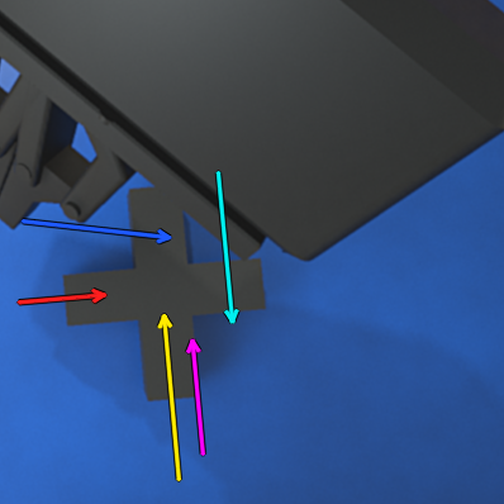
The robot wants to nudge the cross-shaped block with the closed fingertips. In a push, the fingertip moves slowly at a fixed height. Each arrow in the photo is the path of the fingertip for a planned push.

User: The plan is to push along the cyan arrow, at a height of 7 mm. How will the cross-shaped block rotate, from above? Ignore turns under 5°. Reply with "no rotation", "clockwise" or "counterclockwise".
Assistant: clockwise
